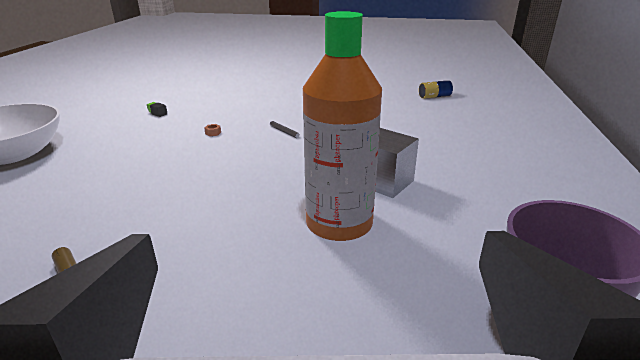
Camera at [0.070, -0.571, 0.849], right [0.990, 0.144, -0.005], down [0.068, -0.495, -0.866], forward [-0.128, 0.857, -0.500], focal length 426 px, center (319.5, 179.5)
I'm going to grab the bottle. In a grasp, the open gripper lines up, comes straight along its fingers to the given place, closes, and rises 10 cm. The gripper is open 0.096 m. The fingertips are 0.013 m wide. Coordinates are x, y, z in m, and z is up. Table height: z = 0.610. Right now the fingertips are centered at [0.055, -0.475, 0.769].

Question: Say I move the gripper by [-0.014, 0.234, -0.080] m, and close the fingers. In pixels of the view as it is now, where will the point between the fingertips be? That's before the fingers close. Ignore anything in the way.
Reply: [342, 148]

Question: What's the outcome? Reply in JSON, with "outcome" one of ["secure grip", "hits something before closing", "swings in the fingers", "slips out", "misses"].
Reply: {"outcome": "secure grip"}
